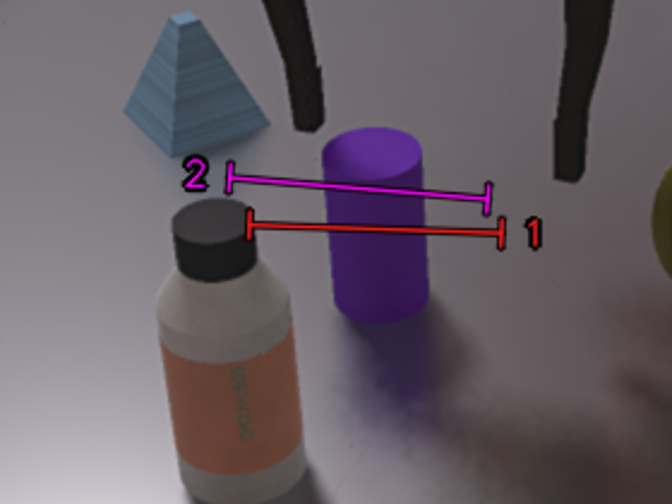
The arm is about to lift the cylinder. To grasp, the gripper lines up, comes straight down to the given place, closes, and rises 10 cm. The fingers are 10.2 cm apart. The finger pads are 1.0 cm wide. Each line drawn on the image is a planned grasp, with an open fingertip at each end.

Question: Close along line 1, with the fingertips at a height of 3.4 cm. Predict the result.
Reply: It's held firmly, and lifts cleanly.
